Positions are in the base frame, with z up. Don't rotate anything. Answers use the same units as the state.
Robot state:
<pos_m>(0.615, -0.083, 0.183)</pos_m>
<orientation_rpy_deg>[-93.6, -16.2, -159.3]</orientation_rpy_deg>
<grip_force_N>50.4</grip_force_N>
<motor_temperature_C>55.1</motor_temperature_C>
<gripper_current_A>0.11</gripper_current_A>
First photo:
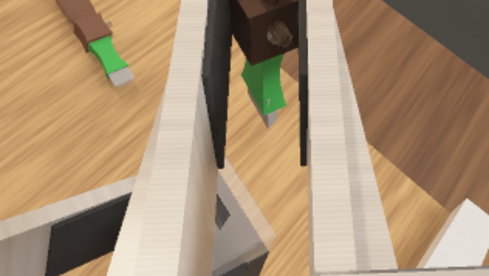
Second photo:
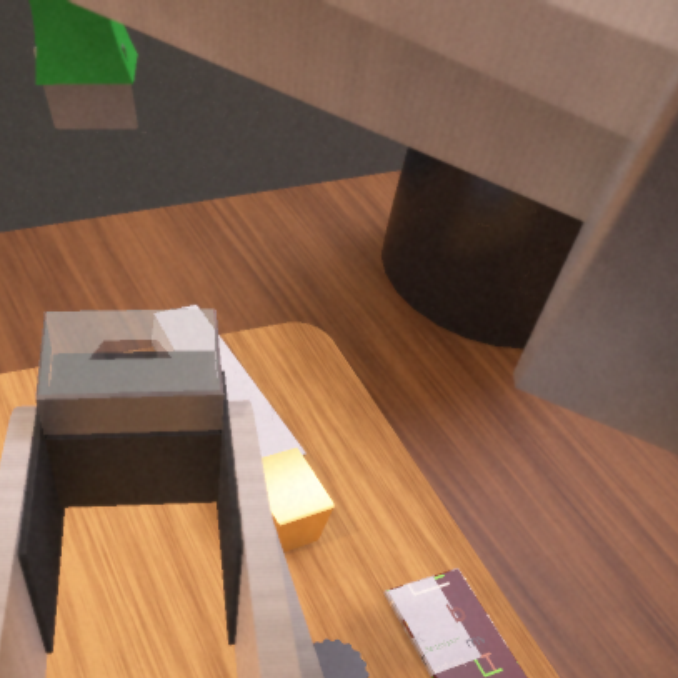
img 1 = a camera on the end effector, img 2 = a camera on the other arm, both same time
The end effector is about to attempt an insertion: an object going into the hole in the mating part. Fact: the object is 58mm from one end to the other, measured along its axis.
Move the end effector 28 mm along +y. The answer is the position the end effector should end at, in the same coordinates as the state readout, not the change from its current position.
(0.615, -0.055, 0.183)
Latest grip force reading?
50.4 N
